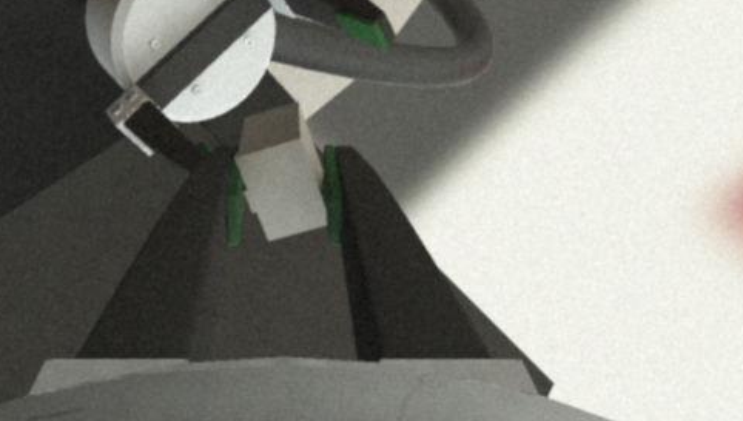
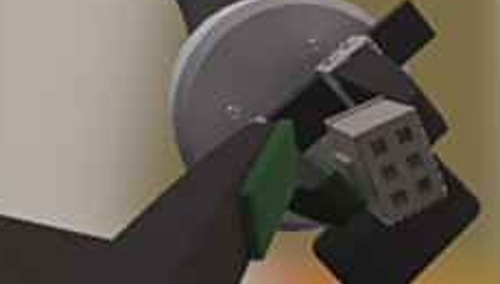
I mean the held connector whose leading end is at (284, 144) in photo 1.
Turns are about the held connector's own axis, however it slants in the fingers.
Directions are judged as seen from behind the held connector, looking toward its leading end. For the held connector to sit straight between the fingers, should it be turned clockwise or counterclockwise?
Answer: clockwise

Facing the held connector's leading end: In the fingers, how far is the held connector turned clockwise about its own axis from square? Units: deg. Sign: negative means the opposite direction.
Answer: 19
